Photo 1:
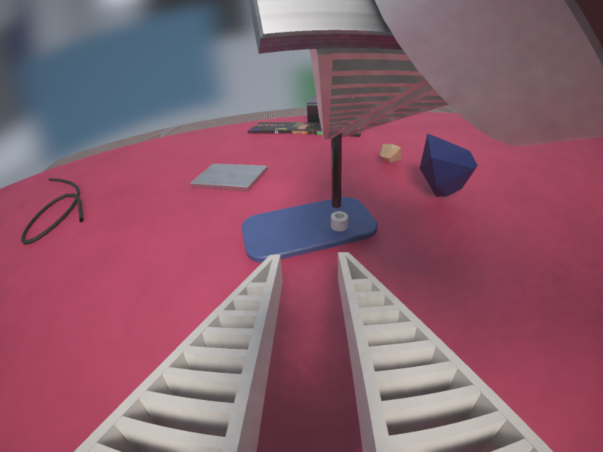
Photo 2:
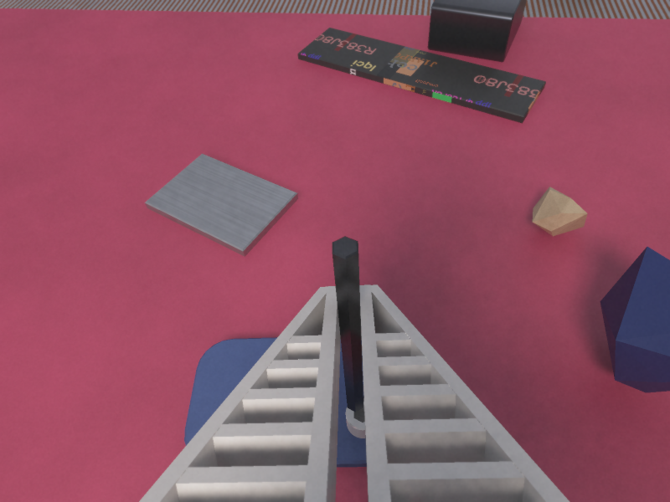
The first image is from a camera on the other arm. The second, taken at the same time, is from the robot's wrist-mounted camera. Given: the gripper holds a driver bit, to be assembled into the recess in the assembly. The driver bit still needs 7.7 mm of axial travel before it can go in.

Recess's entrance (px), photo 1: [339, 215]
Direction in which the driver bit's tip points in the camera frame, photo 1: [0.06, 0.79, 0.61]
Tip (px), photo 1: [336, 206]
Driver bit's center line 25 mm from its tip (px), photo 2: [353, 369]
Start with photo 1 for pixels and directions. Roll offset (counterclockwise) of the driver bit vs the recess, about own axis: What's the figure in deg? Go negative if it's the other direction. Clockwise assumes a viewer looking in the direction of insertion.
0.0
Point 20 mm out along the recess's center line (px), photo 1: [339, 188]
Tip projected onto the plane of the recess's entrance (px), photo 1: [336, 216]
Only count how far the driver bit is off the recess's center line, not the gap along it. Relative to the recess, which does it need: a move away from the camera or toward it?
away
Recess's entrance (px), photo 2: [362, 413]
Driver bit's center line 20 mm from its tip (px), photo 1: [336, 177]
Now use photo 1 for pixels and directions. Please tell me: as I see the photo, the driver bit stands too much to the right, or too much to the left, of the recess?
Too much to the left
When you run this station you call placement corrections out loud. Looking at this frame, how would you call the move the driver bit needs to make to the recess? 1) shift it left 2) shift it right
2
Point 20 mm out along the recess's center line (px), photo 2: [361, 387]
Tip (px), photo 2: [355, 403]
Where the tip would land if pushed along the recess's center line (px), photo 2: [356, 412]
